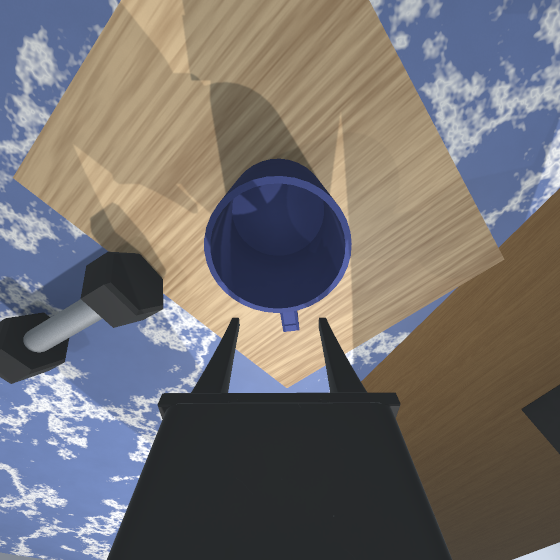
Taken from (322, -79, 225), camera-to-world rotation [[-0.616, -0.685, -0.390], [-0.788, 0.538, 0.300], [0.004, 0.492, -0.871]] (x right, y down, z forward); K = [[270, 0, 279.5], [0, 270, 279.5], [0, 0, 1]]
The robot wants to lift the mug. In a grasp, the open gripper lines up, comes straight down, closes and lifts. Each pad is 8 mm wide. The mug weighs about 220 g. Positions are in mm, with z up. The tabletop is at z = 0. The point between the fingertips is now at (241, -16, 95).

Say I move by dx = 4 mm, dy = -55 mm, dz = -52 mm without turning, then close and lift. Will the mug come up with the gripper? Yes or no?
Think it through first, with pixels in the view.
Open fingertips: (302, 233) and (369, 233)
Their height above the table: 42 mm
Way in: clear.
The fingers overlap it by 43 mm from their tips.
Width at the pads: 4 mm
Once gripped, the pads press on it head-on.
Weight: about 220 g
Center of mass: (279, 233), 39 mm horizontally from the middle of where it's gripped
The pads can hold that.
Answer: Yes

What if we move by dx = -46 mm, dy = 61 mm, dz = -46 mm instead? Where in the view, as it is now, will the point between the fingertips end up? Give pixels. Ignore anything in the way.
(257, 354)

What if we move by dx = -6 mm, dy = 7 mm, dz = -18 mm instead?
(276, 315)
